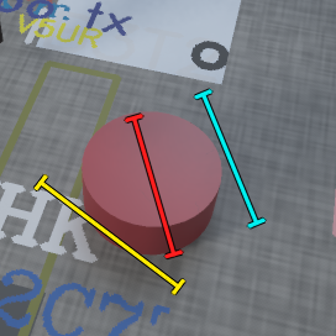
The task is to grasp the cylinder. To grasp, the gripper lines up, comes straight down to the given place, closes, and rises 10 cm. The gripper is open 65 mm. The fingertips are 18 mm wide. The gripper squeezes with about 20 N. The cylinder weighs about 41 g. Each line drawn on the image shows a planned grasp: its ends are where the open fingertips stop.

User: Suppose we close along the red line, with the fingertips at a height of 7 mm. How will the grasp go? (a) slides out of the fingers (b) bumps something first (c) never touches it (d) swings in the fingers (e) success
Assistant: e
